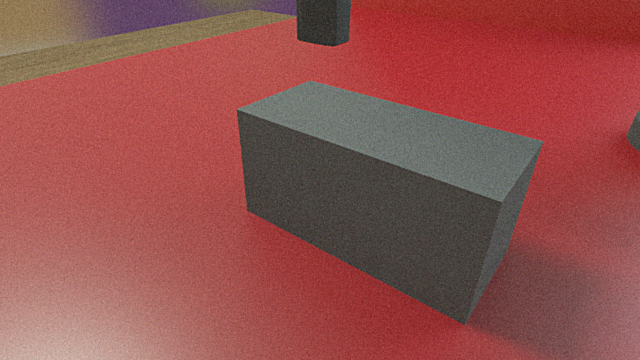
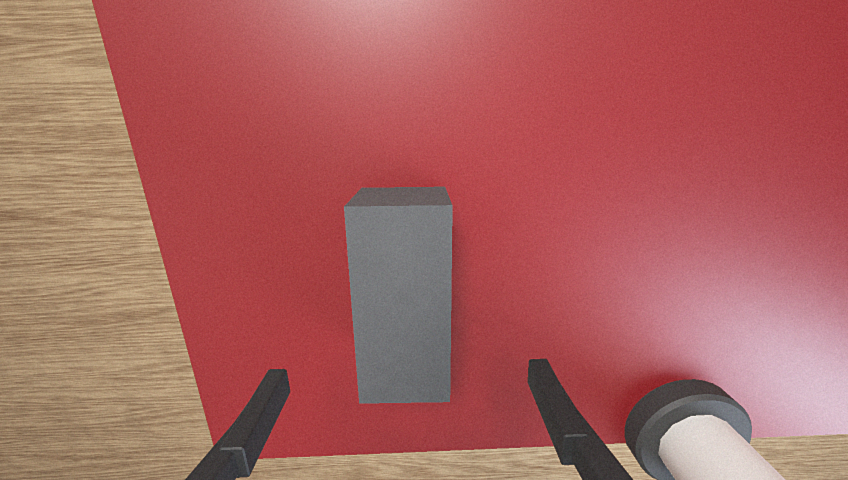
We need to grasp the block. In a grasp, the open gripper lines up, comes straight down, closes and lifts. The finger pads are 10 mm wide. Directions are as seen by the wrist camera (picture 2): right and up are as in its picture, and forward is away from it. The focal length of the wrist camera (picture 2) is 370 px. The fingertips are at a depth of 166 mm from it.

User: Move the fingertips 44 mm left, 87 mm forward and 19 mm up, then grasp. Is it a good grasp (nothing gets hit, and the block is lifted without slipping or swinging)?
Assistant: No

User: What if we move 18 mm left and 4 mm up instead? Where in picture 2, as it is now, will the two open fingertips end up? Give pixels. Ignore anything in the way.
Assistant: (249, 371) and (487, 361)

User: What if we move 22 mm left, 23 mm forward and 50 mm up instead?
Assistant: (263, 265) and (472, 256)
